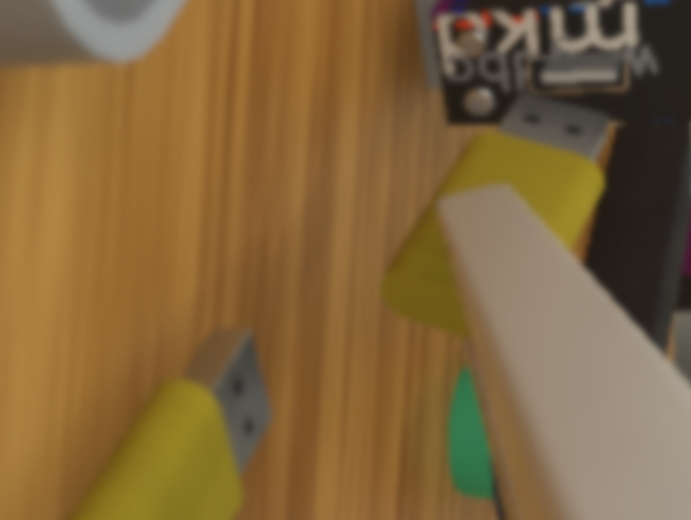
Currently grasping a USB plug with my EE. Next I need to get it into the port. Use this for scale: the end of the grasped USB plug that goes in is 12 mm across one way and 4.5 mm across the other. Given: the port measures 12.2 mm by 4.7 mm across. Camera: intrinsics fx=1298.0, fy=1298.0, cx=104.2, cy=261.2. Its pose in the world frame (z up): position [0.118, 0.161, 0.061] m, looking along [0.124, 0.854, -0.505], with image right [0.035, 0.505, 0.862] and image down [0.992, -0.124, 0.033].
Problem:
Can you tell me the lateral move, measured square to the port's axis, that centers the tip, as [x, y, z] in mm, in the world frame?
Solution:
[-2.2, -1.1, 0.7]
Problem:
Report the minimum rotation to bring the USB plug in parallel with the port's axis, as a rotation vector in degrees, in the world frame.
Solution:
[-6, -3, -2]
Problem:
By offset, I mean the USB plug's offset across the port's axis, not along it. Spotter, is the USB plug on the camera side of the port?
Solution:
No
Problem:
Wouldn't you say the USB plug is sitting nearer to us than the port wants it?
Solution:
No
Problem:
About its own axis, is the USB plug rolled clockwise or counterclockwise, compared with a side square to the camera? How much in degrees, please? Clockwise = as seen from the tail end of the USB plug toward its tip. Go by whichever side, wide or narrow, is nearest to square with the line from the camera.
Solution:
Counterclockwise, 14.6°
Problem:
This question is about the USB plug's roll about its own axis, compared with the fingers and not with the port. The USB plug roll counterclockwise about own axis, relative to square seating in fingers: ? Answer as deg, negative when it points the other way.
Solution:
-15.2
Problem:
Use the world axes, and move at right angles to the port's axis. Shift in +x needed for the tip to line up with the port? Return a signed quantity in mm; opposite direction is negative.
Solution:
-2
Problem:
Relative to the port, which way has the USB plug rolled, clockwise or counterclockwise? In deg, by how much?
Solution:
Clockwise, 15.6°
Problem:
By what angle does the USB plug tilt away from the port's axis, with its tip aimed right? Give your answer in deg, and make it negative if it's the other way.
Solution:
5.0
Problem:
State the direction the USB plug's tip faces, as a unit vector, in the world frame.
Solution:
[-0.48, 0.87, 0.11]
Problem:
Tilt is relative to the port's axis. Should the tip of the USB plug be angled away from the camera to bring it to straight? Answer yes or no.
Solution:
yes
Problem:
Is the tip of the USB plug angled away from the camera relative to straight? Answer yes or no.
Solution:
no
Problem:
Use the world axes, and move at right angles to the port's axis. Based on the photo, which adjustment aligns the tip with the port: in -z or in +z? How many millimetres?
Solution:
+z, 1 mm
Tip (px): (562,117)
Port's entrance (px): (576,73)
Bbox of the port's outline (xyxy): [528, 55, 625, 90]
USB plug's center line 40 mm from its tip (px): (458,295)
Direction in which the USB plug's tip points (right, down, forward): [0.52, -0.58, 0.63]
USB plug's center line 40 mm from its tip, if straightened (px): (495,288)
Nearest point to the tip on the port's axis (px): (566,100)
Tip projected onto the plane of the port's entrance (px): (573,89)
